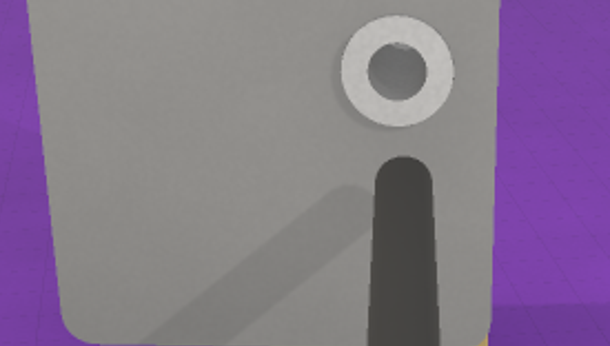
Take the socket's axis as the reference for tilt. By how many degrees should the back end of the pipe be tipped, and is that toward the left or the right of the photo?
3°, toward the left.
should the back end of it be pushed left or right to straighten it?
left
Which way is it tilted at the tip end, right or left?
left
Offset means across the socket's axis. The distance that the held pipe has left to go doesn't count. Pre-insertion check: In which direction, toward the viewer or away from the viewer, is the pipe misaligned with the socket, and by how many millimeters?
Away from the viewer, 13 mm
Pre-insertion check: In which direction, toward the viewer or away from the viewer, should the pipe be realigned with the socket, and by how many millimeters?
Toward the viewer, 13 mm
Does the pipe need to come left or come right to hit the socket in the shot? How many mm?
Left, 3 mm
